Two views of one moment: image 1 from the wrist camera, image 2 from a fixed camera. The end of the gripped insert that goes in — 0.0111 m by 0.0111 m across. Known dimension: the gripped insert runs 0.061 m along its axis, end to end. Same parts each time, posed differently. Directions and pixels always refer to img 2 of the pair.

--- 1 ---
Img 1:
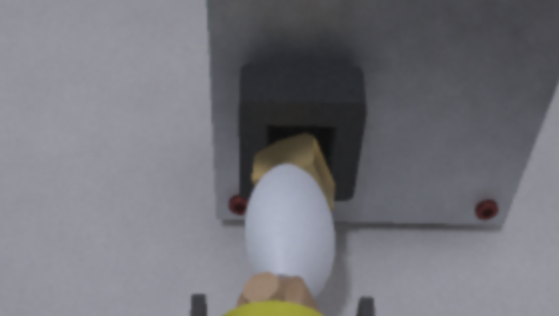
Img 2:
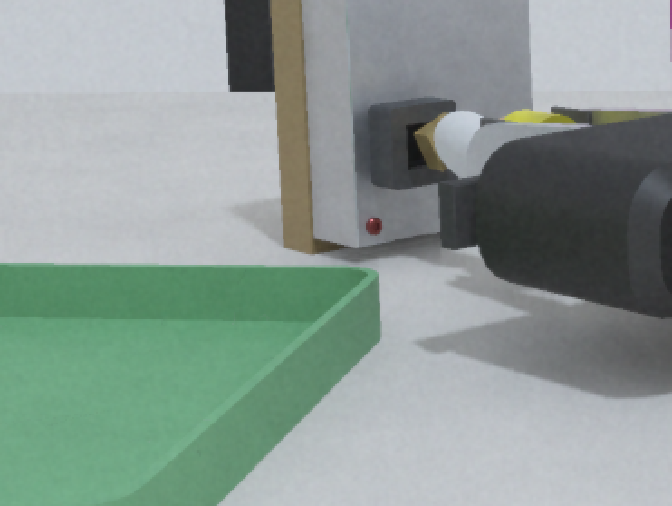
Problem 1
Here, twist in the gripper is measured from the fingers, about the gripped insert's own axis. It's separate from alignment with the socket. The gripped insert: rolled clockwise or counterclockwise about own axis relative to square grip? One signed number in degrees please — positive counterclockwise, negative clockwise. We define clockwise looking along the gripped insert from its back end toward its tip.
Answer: 24
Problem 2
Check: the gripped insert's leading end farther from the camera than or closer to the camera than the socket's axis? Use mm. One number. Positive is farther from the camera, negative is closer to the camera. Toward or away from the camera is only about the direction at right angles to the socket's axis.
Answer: -1.1
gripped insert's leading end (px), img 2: (424, 138)

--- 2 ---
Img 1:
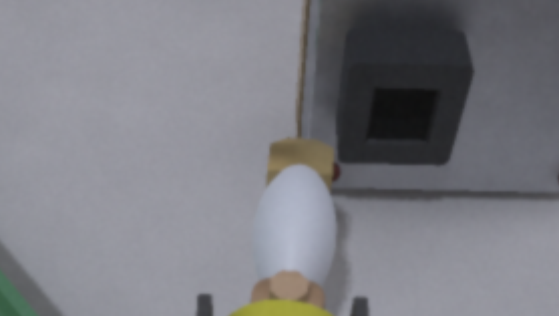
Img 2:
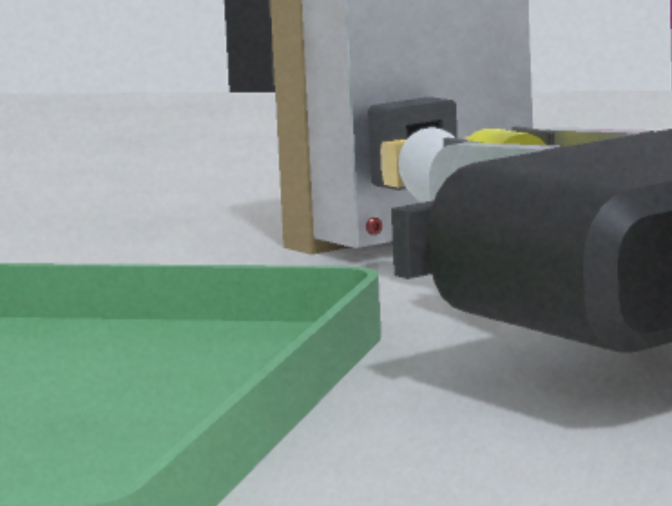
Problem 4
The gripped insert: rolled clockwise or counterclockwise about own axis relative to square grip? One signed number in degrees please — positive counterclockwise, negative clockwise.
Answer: 0
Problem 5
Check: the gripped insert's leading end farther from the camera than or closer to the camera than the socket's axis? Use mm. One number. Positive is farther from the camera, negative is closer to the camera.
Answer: -18.6
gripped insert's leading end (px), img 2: (389, 158)
